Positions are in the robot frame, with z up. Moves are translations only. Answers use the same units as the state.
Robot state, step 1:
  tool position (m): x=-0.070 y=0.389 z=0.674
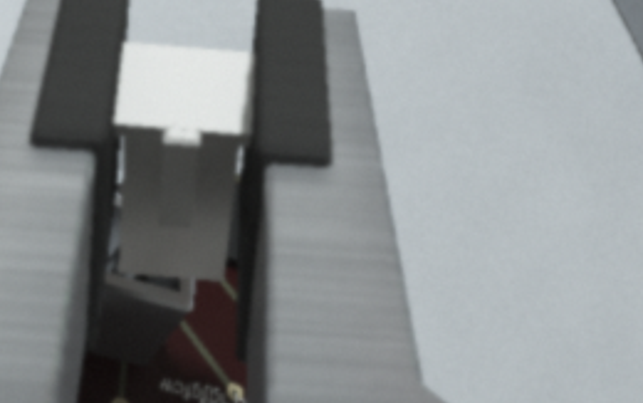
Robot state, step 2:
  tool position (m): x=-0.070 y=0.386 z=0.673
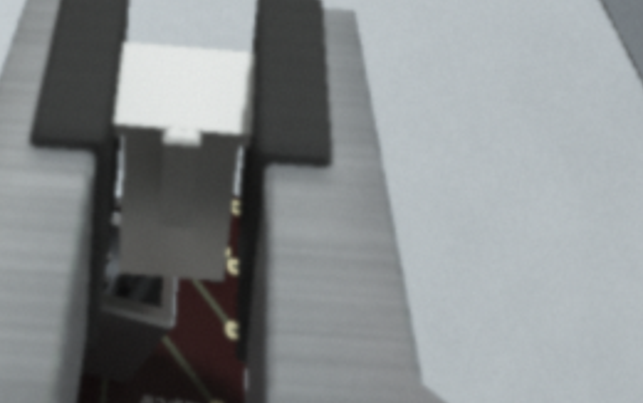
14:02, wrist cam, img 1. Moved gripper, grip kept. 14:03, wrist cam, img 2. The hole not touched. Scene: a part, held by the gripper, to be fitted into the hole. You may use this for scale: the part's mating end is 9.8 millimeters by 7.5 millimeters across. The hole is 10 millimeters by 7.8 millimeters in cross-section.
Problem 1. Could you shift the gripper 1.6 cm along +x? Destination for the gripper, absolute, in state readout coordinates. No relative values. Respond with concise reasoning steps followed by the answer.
Now at x=-0.070 y=0.386 z=0.673
Move by x=0.016 y=0.000 z=0.000
x: -0.070 + 0.016 = -0.054
y: 0.386 + 0.000 = 0.386
z: 0.673 + 0.000 = 0.673
So: x=-0.054 y=0.386 z=0.673
